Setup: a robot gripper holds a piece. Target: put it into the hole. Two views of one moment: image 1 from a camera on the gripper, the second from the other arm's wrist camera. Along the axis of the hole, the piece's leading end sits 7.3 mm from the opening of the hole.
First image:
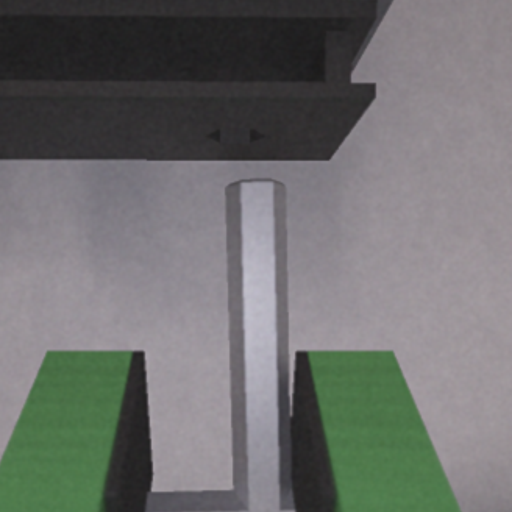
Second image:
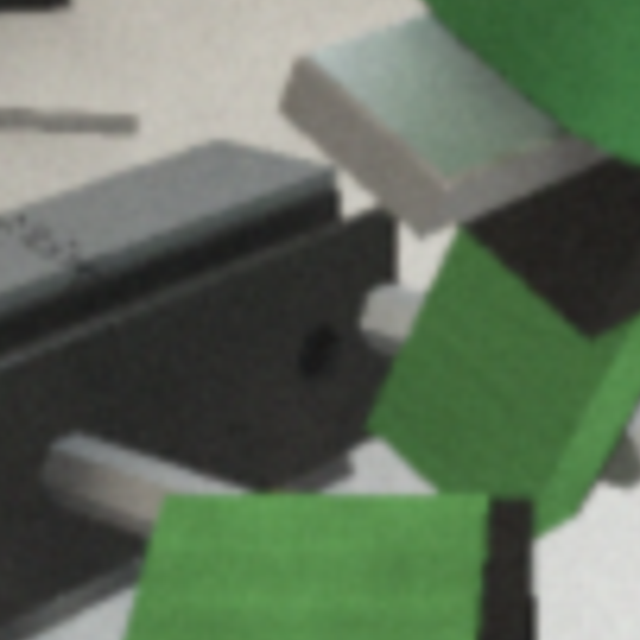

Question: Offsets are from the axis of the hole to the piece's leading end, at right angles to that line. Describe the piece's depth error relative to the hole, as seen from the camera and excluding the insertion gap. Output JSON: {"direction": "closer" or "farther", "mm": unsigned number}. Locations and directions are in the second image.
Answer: {"direction": "closer", "mm": 1}

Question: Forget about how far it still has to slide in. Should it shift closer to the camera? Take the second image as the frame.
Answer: No
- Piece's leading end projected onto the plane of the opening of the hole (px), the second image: (329, 301)

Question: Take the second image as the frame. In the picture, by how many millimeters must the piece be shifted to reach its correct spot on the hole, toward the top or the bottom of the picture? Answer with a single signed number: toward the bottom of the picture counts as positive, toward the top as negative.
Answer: +6 mm
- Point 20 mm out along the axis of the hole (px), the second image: (456, 397)
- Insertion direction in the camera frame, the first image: [0.00, -1.00, -0.06]
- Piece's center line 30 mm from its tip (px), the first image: (260, 425)
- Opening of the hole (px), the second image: (319, 356)
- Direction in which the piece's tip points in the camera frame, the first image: [-0.03, -1.00, -0.09]
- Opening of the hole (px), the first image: (235, 136)
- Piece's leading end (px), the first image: (255, 183)
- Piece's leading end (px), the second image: (378, 314)

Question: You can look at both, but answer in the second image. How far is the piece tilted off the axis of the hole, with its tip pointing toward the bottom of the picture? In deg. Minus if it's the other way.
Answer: -1

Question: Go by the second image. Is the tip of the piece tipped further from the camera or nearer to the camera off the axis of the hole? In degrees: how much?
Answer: Nearer, 2°
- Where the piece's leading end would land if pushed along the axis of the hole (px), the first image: (255, 122)
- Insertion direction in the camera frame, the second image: [-0.81, -0.26, 0.53]

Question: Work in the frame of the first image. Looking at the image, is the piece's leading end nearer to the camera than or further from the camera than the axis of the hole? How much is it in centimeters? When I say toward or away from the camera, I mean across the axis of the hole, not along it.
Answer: Nearer, 0.6 cm

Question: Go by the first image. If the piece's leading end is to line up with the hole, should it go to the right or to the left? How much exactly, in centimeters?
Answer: Left, 0.2 cm

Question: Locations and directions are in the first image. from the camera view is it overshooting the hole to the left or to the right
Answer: to the right
